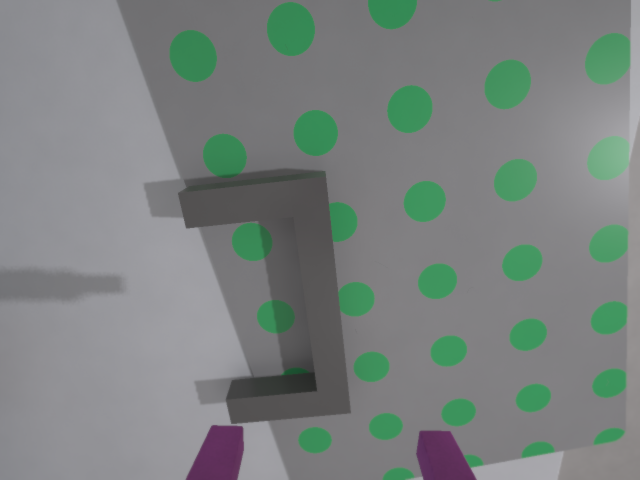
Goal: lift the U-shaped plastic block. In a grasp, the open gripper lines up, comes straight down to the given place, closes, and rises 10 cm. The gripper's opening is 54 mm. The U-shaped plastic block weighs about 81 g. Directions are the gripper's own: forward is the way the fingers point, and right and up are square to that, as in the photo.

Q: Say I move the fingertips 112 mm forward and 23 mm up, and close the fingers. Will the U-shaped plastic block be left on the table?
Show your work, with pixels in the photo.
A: Open fingertips: (278, 245) and (374, 248)
Their height above the table: 5 mm
Way in: clear.
The fingers overlap it by 13 mm from their tips.
Width at the pads: 19 mm
Once gripped, the pads press on it about 5° from head-on.
Weight: about 81 g
Center of mass: (295, 304), 36 mm horizontally from the middle of where it's gripped
The pads can hold that.
Answer: No.

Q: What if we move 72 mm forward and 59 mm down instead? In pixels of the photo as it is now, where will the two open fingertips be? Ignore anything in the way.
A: (271, 415) and (372, 418)
